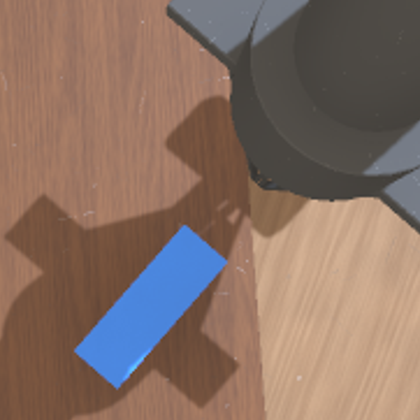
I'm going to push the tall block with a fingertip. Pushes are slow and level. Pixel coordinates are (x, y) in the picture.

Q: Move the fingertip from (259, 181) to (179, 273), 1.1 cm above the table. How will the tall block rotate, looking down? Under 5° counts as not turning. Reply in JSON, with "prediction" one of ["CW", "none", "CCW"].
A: {"prediction": "none"}
